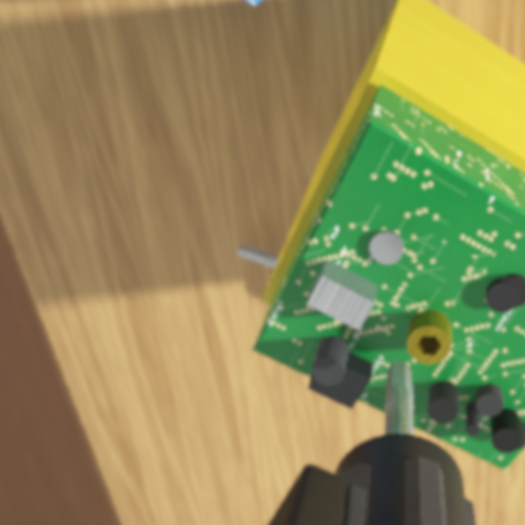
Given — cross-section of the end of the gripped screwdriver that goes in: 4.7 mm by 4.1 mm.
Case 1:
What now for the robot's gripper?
Swing the gripped screwdriver's rear end 3° left and 6° farther from the camera, pivoting on its tip. Shift the gripped screwdriver 5.4 mm right and 0.8 mm closer to the camera. Then slide it straight in.

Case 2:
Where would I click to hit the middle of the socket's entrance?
[429, 345]

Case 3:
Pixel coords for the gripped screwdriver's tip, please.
[399, 371]

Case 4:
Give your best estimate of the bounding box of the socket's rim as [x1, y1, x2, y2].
[417, 335, 441, 355]

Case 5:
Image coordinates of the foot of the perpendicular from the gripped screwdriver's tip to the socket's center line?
[427, 369]

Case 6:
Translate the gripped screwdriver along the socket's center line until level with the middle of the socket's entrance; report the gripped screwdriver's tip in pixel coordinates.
[401, 346]

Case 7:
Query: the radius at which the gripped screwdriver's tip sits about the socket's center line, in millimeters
5.4
